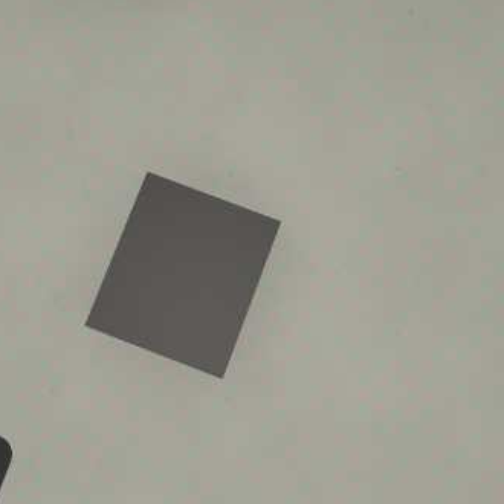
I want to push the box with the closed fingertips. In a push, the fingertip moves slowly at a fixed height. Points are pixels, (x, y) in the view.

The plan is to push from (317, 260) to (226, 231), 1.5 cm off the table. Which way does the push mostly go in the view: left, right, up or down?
left

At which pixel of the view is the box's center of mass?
(184, 275)

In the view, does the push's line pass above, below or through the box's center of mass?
Above it

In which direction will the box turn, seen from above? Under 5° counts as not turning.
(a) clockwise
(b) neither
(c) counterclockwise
c
